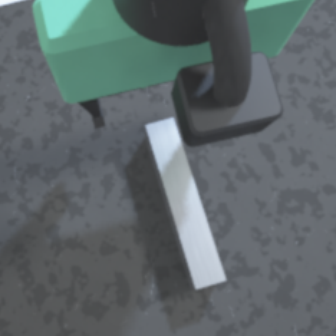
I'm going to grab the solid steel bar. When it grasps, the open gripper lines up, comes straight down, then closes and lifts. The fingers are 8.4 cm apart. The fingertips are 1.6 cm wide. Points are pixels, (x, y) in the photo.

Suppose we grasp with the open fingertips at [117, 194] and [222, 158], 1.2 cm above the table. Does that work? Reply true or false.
true
